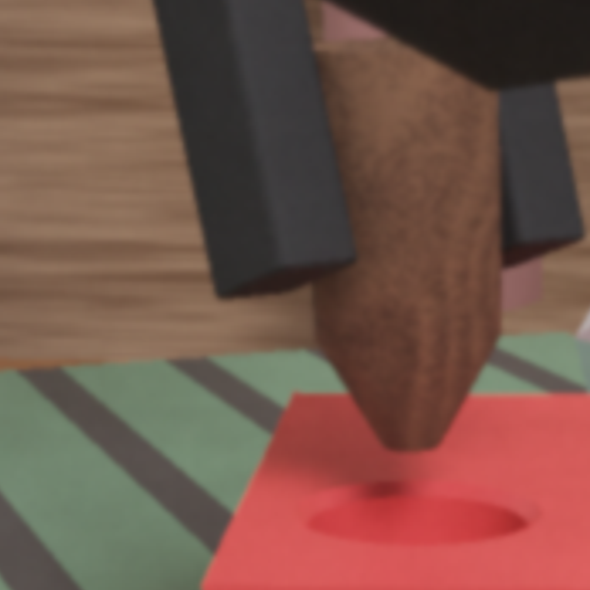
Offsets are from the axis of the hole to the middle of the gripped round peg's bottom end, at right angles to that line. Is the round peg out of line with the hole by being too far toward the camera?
No

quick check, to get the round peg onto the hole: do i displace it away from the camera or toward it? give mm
toward the camera, 5.7 mm

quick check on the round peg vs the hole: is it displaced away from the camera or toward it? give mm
away from the camera, 5.7 mm

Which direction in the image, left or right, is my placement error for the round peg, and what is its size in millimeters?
Left, 0.7 mm

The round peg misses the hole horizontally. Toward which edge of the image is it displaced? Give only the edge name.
left

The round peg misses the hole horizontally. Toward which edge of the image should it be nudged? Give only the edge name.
right

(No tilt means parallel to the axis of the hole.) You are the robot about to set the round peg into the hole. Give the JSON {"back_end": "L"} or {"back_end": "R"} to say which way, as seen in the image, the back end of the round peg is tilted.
{"back_end": "L"}
